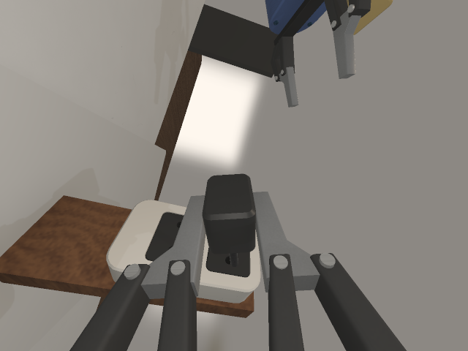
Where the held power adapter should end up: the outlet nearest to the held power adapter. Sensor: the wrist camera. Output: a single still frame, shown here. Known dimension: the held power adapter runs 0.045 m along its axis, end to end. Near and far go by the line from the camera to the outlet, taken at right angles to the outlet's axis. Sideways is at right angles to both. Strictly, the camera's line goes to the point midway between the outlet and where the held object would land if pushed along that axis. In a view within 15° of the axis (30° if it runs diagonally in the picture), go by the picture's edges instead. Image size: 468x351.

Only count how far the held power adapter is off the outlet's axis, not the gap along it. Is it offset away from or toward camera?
Toward
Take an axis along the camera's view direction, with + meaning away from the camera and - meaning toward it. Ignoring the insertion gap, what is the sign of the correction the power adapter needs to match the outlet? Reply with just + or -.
+
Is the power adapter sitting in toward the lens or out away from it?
in
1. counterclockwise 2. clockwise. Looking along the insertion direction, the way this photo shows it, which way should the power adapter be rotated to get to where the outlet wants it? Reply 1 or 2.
2
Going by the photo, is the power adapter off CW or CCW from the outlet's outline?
It's off 4° CCW.
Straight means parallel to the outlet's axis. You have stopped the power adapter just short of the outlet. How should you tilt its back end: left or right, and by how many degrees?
Right, 20°
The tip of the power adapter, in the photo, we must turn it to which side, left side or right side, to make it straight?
left
